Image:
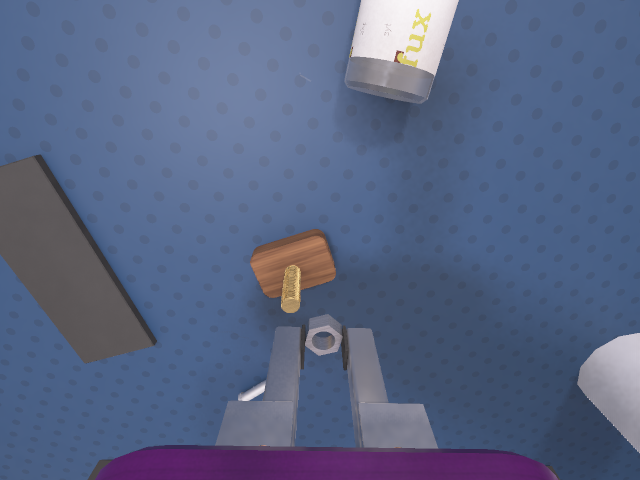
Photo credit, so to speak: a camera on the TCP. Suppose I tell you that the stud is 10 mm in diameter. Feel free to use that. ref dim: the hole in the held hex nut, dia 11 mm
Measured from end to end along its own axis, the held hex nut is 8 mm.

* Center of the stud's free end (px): (290, 305)
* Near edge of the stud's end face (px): (290, 297)
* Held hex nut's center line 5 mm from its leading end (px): (323, 335)
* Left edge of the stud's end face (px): (281, 305)
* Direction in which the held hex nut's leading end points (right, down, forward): [-0.01, -0.41, 0.91]
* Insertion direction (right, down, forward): [-0.04, -0.40, 0.92]
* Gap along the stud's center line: 11.1 mm
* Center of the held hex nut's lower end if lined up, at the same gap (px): (289, 319)
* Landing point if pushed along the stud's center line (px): (322, 314)
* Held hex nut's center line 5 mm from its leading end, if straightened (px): (323, 335)
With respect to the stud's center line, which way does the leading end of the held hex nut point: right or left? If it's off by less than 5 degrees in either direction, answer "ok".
ok
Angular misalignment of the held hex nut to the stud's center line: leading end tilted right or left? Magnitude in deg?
2.1 degrees right
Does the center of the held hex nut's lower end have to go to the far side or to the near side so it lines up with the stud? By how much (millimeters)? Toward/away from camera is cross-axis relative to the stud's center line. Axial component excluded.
5.9 mm to the near side
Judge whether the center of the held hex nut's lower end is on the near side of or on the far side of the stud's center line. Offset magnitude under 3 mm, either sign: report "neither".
Far side
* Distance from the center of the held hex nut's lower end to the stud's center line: 17.3 mm
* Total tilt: 2.1 degrees
